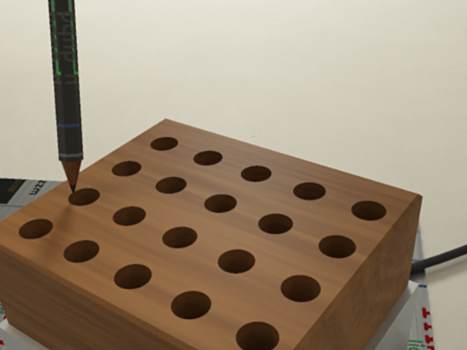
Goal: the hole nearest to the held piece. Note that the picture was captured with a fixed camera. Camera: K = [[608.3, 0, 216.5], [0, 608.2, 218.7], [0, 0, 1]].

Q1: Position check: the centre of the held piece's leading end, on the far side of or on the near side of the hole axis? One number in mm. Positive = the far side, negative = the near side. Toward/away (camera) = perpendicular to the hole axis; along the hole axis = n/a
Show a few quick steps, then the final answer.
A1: Bottom at (73, 192), hole at (84, 196)
Gap along the axis ≈ 1.8 mm
Pushed straight in, it lands at (74, 196)
Its miss has a component of 2.4 px to the far side
Scale that way ≈ 1.49 px/mm
Offset = 2.4 / 1.49 = 1.6 mm
=> +1.6
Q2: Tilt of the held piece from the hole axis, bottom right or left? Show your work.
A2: Bottom at (73, 192)
50 mm back along its center line: (64, 47)
If it were straight, that would be at (40, 58)
The difference has a component of 26.1 px right
At about 3.16 px/mm, that's 26.1 / 3.16 = 8.3 mm
Its rear end leans asin(8.3 / 50) = 10° that way, so its bottom points left
=> left
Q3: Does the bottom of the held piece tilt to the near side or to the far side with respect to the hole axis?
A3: near side
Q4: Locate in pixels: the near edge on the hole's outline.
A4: (86, 205)
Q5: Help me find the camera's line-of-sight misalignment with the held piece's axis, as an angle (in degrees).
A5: 77 degrees
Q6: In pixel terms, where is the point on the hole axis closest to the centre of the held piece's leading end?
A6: (83, 192)
